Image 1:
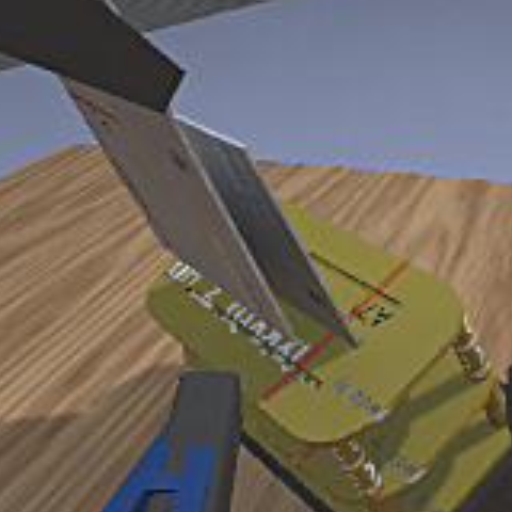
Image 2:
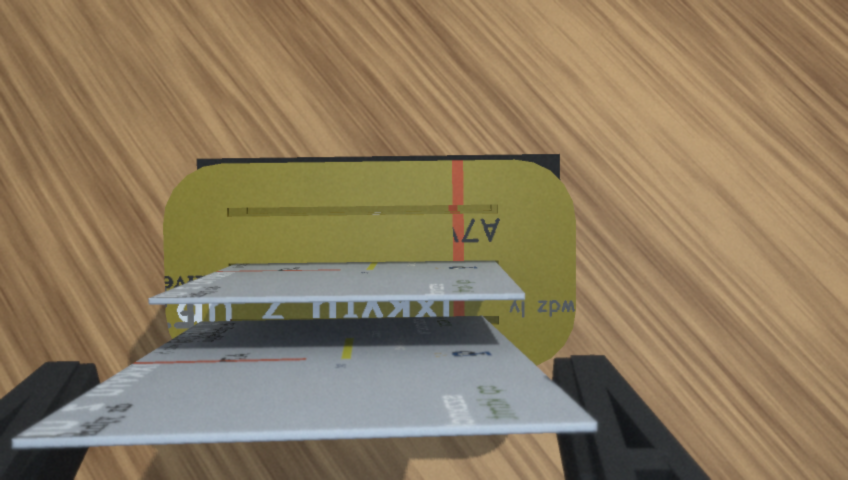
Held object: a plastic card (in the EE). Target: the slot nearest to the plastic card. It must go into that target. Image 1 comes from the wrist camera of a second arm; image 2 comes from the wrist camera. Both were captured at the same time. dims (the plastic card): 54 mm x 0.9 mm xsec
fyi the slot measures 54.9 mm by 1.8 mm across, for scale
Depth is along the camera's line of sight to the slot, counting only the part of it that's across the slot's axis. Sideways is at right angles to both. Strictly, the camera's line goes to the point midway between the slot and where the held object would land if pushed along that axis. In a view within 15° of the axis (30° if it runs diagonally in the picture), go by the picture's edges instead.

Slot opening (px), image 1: [246, 332]
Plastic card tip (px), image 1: [224, 290]
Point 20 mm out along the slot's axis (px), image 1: [203, 267]
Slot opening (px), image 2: [364, 321]
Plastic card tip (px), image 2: [342, 320]
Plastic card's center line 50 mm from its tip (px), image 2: [329, 366]
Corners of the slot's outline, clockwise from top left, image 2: [232, 319], [496, 315], [496, 324], [232, 327]
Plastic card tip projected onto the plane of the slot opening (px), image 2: [347, 313]
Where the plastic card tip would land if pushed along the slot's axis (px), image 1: [244, 320]
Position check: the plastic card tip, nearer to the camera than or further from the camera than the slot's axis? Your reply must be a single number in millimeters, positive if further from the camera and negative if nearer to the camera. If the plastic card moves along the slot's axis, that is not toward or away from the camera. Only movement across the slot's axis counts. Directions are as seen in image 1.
3.7
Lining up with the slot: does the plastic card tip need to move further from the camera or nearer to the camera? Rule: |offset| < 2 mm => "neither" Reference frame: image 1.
Nearer
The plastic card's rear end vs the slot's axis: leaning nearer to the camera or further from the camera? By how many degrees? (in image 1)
Nearer, 3°
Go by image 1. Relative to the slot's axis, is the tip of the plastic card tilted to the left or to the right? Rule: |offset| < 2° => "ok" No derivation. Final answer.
Left
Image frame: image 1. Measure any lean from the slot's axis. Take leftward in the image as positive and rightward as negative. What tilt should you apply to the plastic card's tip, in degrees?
-2°
